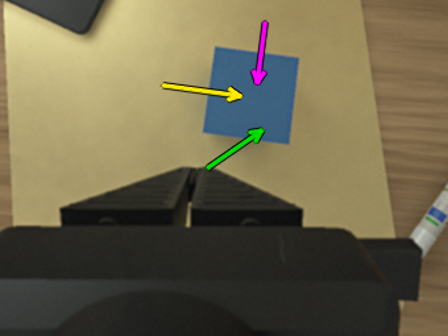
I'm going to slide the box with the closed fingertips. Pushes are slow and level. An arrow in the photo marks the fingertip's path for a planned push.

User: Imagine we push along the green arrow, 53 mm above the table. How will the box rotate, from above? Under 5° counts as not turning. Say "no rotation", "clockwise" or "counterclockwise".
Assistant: counterclockwise
